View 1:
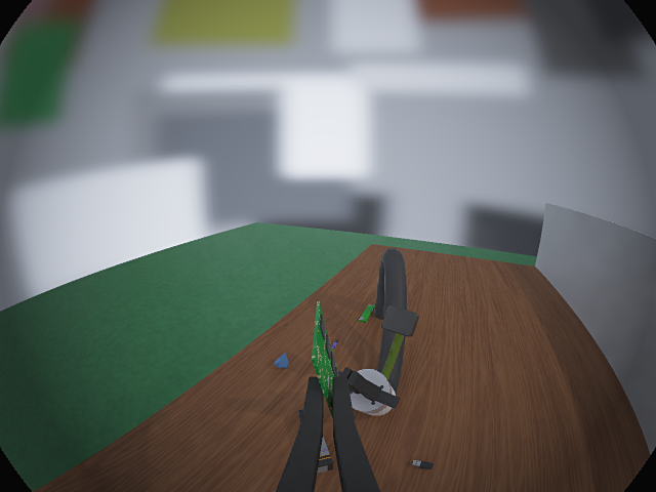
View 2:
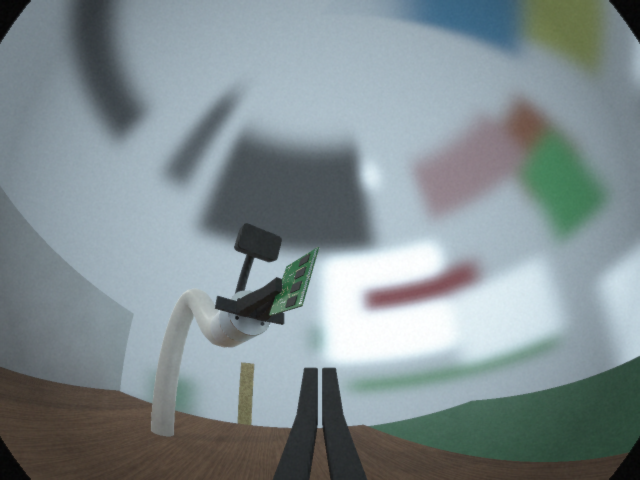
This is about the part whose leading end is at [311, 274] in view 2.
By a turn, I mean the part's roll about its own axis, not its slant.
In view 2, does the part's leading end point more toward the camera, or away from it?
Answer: toward

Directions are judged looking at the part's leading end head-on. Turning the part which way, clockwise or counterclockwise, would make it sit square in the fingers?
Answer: counterclockwise
